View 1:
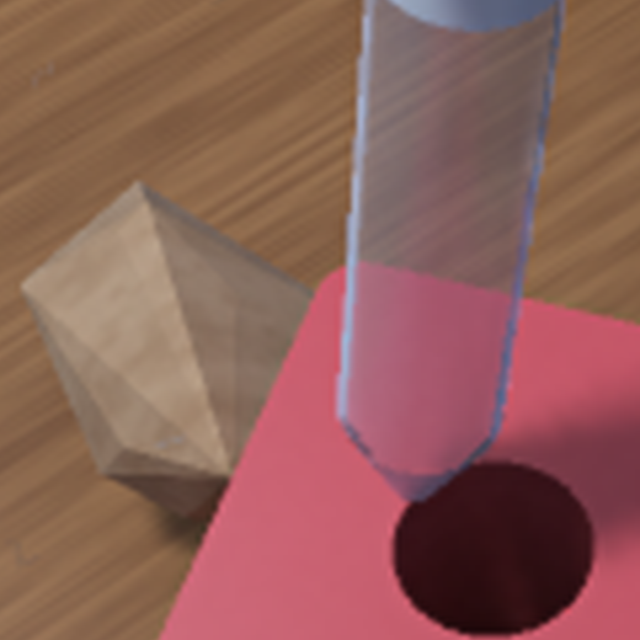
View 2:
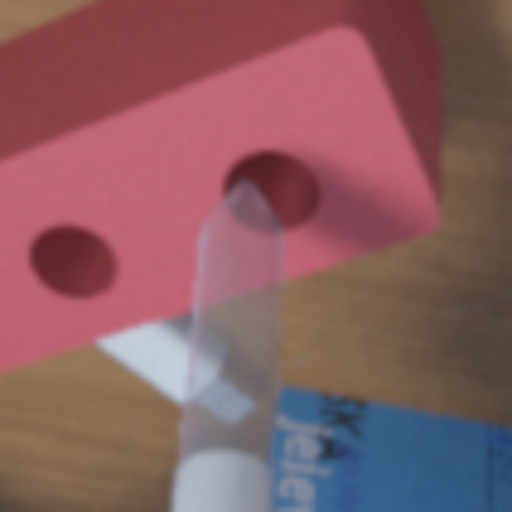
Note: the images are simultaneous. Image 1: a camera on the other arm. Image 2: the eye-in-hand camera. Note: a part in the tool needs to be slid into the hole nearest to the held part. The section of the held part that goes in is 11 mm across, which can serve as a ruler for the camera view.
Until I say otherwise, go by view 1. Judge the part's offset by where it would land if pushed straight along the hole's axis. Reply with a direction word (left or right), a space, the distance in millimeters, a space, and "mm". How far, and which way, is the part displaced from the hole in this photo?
left 5 mm
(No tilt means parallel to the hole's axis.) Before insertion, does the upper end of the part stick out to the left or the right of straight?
right
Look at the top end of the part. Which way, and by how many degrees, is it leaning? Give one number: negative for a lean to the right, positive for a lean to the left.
-6°
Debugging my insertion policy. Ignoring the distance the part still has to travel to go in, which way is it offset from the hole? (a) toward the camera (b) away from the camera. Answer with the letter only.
b
